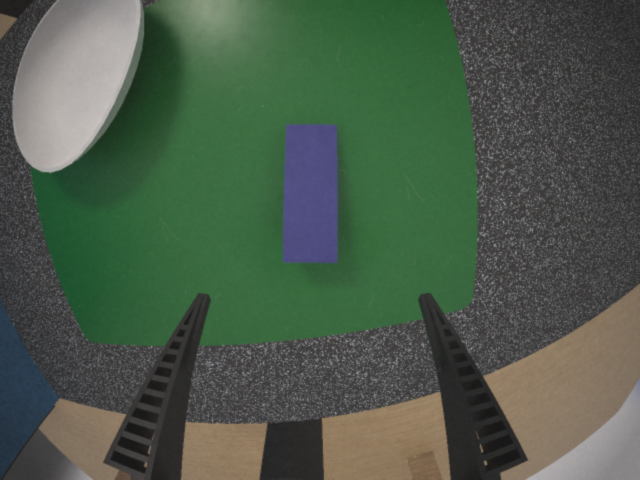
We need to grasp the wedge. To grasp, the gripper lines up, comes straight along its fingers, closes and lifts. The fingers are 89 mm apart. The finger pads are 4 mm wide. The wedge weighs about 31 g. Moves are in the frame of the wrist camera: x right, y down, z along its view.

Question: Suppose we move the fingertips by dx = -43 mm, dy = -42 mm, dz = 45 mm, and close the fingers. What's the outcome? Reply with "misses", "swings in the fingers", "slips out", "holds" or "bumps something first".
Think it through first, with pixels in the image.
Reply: Open fingertips: (176, 211) and (318, 208)
Their height above the table: 11 mm
Way in: a finger hits the wedge at (322, 226).
Answer: bumps something first
